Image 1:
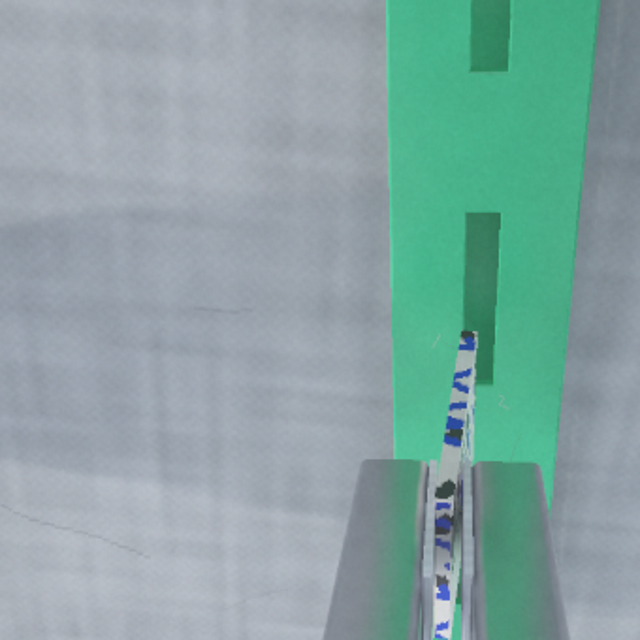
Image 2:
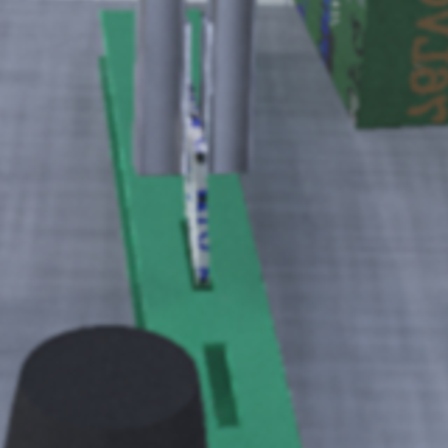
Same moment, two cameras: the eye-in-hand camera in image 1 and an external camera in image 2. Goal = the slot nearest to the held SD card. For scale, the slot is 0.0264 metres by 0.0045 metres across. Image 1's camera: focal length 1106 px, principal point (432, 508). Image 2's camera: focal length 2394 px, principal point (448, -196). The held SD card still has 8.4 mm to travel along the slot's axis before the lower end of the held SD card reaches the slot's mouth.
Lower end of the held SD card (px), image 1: (467, 402)
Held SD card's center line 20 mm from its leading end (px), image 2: (195, 164)
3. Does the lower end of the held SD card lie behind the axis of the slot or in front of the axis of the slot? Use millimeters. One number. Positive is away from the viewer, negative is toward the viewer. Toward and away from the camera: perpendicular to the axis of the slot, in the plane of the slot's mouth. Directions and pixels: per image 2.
-10.6
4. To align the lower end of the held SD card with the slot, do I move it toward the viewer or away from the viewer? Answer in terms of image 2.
Away
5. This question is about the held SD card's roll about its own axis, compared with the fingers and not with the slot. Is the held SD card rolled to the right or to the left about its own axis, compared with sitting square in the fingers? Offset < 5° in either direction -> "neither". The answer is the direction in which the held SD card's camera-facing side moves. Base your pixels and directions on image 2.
neither
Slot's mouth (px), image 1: (480, 304)
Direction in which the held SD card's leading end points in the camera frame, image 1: [0.11, -0.70, 0.71]
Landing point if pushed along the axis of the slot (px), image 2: (195, 283)
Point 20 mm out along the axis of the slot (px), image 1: (482, 384)
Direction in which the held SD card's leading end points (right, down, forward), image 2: [-0.02, 0.89, 0.46]
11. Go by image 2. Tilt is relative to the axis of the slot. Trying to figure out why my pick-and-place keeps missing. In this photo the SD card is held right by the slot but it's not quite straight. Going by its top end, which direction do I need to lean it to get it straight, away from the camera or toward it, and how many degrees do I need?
Away from the camera, 6°
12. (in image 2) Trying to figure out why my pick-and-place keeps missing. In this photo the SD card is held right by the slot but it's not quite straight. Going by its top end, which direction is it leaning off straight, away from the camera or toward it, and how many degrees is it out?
Toward the camera, 6°
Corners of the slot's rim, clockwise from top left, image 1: (466, 213), (501, 213), (493, 385), (462, 385)
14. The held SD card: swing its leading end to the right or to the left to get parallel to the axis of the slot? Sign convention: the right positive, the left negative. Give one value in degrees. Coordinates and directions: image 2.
-4
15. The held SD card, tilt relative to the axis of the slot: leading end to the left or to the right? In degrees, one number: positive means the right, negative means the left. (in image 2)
+4
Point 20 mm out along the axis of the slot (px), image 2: (202, 169)
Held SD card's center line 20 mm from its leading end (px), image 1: (452, 503)
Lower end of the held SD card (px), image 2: (197, 247)
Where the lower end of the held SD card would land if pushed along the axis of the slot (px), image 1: (467, 369)
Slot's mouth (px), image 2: (197, 254)
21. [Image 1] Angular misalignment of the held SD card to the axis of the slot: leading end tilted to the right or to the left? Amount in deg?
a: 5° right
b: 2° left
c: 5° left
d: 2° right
a
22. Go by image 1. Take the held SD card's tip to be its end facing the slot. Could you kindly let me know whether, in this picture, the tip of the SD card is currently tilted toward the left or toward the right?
The tip is tilted toward the right.
